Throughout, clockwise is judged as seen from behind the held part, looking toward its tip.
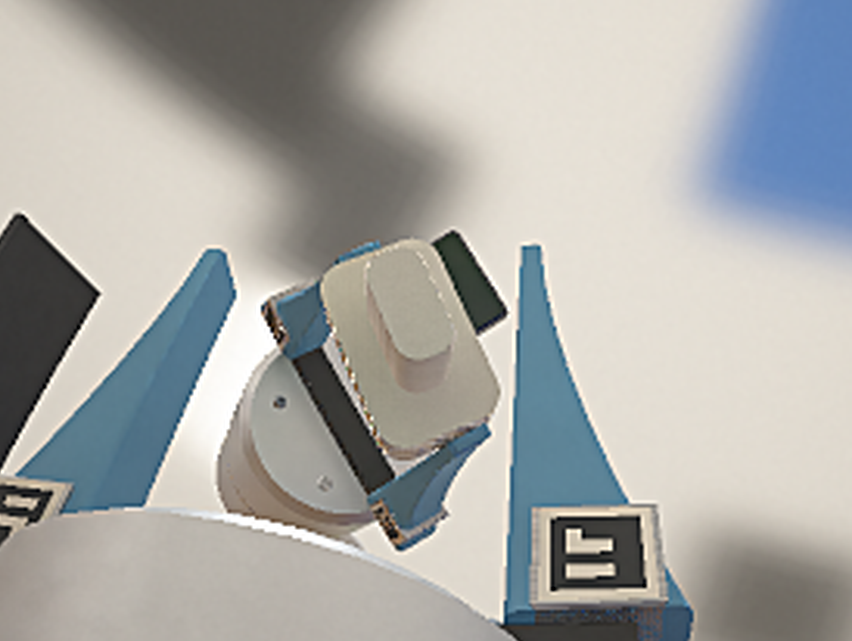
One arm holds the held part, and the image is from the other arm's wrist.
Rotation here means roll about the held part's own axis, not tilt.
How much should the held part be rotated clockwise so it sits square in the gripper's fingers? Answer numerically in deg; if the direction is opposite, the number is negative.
8

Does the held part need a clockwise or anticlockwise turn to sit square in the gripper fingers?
Clockwise
